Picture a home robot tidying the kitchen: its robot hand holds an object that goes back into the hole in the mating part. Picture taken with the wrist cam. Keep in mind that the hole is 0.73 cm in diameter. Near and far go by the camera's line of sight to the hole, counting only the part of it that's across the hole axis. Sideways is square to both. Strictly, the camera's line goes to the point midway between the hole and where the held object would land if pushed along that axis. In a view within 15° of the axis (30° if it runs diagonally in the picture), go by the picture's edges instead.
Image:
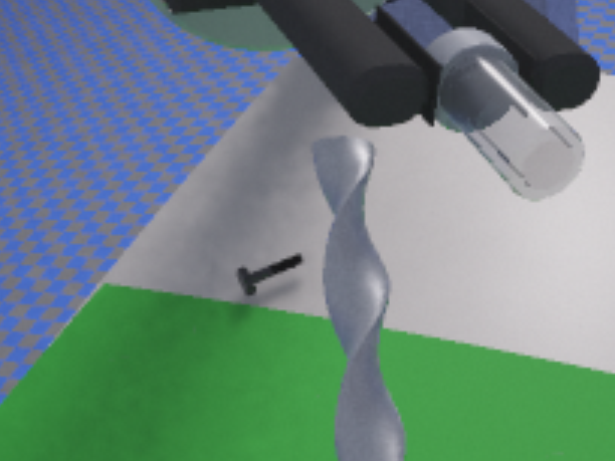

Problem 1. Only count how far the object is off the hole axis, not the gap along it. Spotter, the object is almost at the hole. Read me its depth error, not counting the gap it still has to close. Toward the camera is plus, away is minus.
+23.1 mm

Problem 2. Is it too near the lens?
Yes

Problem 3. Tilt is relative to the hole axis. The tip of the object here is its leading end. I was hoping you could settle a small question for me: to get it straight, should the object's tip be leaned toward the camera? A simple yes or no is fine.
No

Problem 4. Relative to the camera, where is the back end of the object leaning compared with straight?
Away from the camera

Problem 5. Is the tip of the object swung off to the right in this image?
Yes.

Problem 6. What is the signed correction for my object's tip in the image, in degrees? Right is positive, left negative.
-24.7°

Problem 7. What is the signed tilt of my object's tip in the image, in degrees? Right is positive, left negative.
24.7°

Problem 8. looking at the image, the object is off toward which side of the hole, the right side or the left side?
the left side

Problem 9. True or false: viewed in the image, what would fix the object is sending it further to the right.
True
